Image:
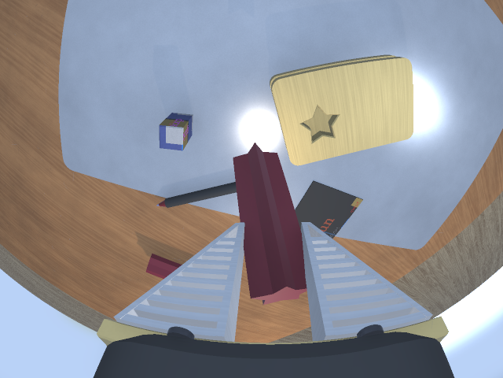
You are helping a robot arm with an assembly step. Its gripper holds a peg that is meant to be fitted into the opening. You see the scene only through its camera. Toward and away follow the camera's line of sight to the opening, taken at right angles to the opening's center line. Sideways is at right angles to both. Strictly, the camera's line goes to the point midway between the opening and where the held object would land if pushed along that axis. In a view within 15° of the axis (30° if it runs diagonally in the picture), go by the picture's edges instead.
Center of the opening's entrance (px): (321, 125)
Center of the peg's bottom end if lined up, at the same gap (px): (334, 142)
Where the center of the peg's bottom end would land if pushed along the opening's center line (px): (254, 140)
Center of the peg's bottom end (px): (255, 160)
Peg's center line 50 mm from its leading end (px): (273, 249)
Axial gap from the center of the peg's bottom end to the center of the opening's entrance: 26.5 mm
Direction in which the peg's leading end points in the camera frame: [-0.14, -0.74, 0.66]

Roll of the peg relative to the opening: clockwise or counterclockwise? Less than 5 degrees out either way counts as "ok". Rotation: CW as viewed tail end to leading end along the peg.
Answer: Clockwise

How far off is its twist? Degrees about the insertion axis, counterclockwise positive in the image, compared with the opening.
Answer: -14
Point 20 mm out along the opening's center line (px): (330, 137)

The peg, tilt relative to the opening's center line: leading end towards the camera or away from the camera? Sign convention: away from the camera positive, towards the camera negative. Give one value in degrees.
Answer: -16

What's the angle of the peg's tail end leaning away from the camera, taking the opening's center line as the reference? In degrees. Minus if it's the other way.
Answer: 16

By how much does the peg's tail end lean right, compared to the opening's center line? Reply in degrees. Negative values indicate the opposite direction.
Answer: 1
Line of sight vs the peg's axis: 43 degrees
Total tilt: 16 degrees
